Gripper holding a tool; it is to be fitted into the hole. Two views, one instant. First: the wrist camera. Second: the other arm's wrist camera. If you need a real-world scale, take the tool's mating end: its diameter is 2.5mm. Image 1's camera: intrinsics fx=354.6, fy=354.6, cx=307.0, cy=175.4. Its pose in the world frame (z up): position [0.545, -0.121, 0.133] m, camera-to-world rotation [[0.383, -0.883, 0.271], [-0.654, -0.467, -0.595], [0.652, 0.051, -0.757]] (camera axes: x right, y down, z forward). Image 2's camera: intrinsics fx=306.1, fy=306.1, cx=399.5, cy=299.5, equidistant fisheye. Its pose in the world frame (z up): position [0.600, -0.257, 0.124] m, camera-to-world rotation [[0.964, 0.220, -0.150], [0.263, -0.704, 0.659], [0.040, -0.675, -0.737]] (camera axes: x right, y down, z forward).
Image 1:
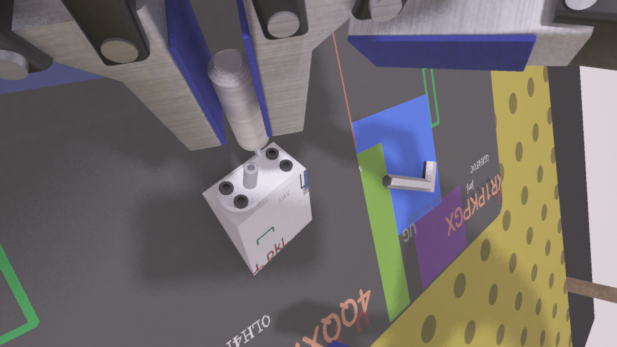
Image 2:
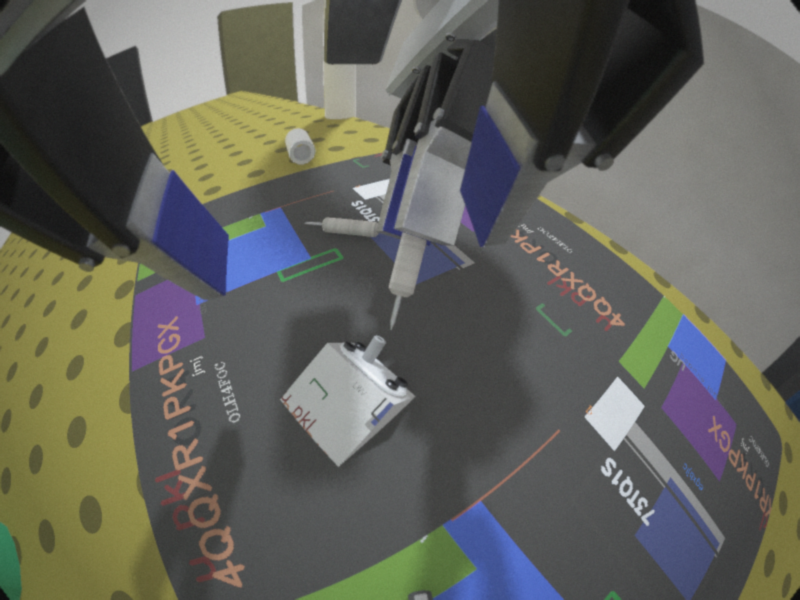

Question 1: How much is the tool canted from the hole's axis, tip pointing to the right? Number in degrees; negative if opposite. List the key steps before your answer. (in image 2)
Tip at (390, 329)
30 mm back along its center line: (408, 259)
If it were straight, that would be at (429, 268)
The difference has a component of 22.2 px to the left
At about 2.46 px/mm, that's 22.2 / 2.46 = 9.0 mm
Its rear end leans asin(9.0 / 30) = 17° that way, so its tip points to the right
=> +17
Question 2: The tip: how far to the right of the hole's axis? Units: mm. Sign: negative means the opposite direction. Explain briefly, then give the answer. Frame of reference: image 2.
Tip at (390, 329), hole at (380, 338)
Gap along the axis ≈ 6.4 mm
Pushed straight in, it lands at (382, 342)
Its miss has a component of 4.0 px to the right
Scale that way ≈ 2.36 px/mm
Offset = 4.0 / 2.36 = 1.7 mm
=> +1.7
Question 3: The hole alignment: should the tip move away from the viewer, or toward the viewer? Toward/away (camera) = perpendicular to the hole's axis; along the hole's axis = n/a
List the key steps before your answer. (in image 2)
Image 2: tip at (390, 329), hole at (380, 338)
Image 1: tip at (259, 155), hole at (251, 167)
Let g be the gap along the axis, d the offset away from image 2's camera, and s the offset to the right in image 2
s ≈ 1.7 mm
In image 2 it looks 5.4 mm out along the axis: 0.96 g + 0.29 d = 5.4
In image 1 it looks 2.8 mm across the axis (right is positive): -0.96 d + 0.3 s = 2.8
Solving: g = 6.3 mm, d = -2.4 mm
=> away
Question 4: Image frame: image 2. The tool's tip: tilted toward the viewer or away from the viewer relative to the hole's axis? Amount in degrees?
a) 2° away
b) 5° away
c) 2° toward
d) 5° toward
d
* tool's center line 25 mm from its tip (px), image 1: (249, 124)
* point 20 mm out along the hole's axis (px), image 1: (253, 132)
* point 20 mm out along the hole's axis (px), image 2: (405, 299)
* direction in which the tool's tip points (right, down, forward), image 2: [-0.25, 0.97, 0.05]
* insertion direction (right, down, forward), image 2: [-0.52, 0.84, 0.15]
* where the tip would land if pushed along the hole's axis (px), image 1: (258, 165)
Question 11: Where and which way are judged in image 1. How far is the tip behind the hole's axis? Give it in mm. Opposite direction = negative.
+0.9
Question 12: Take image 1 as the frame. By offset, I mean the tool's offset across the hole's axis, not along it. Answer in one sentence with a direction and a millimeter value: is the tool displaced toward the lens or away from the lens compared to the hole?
It is displaced 0.9 mm away from the lens.
